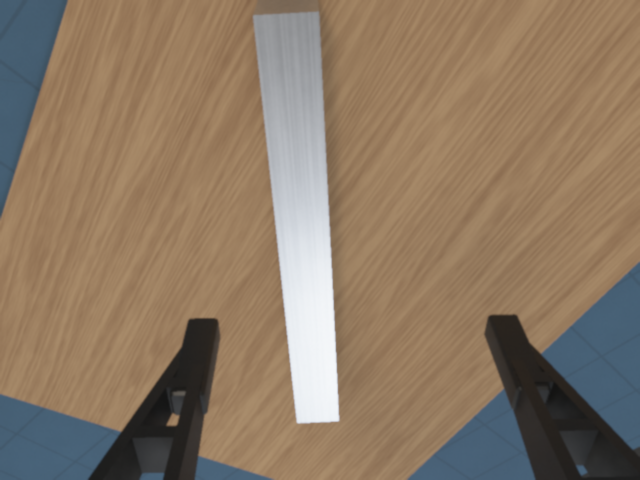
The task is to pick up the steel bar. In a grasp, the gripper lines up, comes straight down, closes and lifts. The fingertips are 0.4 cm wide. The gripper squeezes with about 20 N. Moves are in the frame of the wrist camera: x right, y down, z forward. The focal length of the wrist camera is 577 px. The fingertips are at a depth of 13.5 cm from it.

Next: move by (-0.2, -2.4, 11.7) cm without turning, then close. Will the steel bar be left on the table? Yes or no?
No

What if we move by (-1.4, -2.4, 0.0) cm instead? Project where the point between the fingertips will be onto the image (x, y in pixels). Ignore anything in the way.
(294, 225)

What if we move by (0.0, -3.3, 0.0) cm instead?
(353, 185)

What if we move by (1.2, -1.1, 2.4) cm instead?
(393, 273)

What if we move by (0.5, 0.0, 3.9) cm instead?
(363, 306)

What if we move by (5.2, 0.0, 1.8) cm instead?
(545, 316)

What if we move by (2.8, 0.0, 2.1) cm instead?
(452, 314)

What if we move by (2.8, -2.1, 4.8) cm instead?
(432, 238)
